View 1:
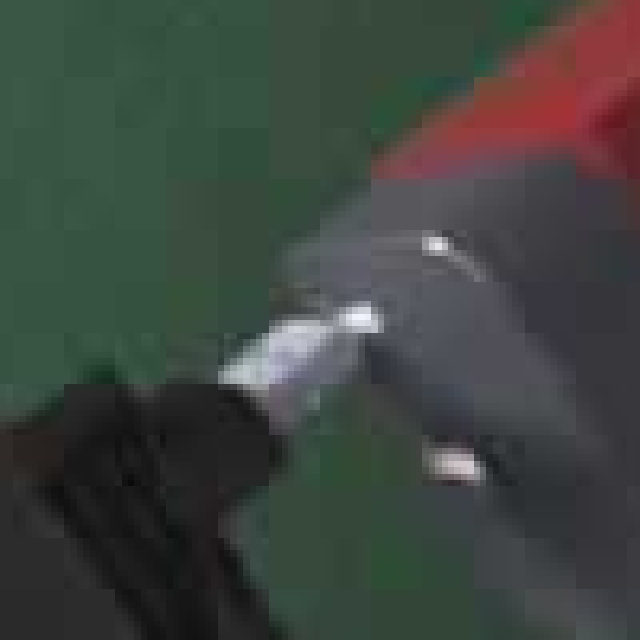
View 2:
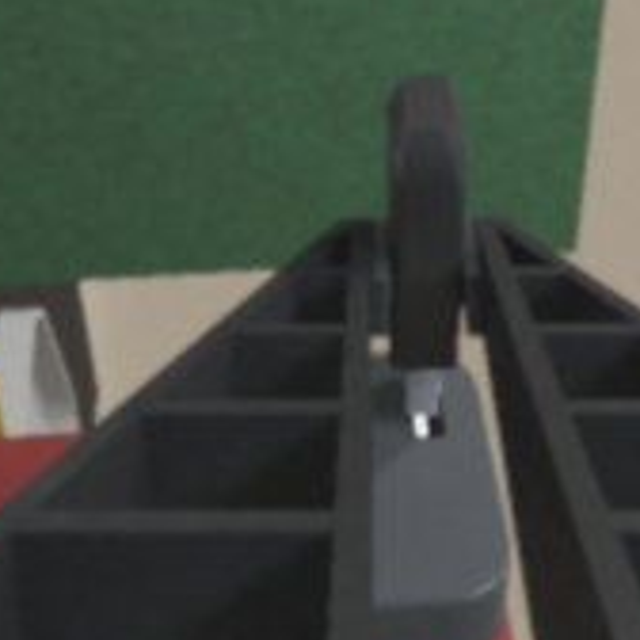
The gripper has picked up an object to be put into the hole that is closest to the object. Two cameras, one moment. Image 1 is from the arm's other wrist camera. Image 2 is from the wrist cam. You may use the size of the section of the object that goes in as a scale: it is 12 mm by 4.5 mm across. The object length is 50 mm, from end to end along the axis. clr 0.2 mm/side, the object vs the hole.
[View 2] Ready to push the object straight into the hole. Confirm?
No. Tilt the object's rear end 3° further from the camera, pivoting on its tip. Twist it 5° anticlockwise, as seen from its rear end. Shift the object 0.6 mm to the right and 1.9 mm nearer to the camera. Then slide it straight in.
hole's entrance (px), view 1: (351, 321)
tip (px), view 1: (327, 338)
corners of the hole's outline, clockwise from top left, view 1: (313, 302), (362, 299), (391, 342), (340, 341)
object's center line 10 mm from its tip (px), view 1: (250, 402)
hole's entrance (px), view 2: (424, 405)
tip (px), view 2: (420, 384)
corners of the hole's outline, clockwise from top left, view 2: (403, 375), (436, 373), (447, 436), (412, 439)
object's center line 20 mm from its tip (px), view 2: (422, 283)
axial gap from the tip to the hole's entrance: 2.2 mm
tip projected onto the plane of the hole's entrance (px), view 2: (420, 395)
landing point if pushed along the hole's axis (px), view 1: (345, 324)
